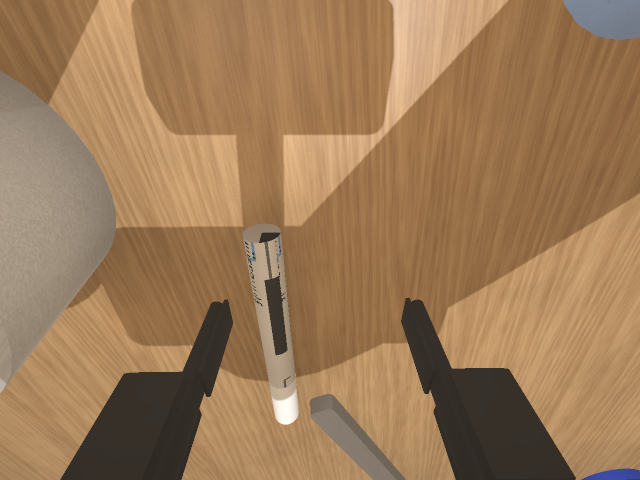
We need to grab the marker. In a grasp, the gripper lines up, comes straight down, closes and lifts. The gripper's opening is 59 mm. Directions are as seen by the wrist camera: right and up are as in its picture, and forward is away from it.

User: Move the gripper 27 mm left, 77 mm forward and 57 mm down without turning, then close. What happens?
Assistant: It's held firmly, and lifts cleanly.

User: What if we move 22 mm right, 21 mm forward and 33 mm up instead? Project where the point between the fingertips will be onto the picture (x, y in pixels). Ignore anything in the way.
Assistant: (370, 218)

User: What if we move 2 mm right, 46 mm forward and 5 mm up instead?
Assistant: (321, 279)

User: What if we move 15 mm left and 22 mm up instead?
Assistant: (274, 246)

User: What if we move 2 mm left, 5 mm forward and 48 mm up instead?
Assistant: (312, 173)

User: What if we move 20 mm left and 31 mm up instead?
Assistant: (257, 219)

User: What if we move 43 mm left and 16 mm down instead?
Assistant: (192, 356)
